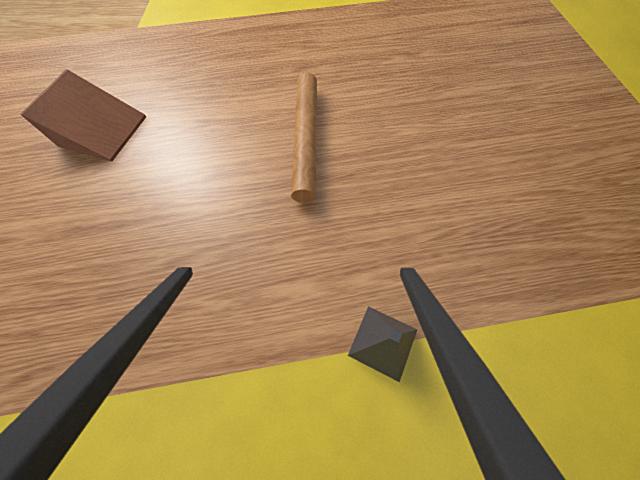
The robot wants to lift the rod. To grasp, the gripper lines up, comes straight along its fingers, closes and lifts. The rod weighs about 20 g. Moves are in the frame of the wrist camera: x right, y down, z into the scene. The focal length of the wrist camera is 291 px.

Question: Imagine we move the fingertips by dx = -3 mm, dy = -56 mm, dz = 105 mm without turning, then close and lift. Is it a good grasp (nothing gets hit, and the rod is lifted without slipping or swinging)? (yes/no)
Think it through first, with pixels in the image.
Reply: Open fingertips: [251, 178] and [356, 178]
Their height above the table: 21 mm
Way in: clear.
Between the pads: nothing. They close 1 mm to the side of it.
Answer: no

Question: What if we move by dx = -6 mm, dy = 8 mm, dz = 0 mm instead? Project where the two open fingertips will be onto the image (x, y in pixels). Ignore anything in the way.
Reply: [176, 291] and [383, 291]

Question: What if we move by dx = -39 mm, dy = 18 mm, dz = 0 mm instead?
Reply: [88, 318] and [295, 319]

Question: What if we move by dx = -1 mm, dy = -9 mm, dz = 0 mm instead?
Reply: [188, 247] and [396, 247]

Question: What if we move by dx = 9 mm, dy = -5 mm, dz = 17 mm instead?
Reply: [230, 254] and [410, 254]

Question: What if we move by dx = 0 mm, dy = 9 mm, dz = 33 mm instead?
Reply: [222, 282] and [381, 282]

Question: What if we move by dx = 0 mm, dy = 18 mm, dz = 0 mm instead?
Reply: [192, 318] and [400, 319]

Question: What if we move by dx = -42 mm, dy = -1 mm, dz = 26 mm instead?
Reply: [125, 262] and [292, 263]
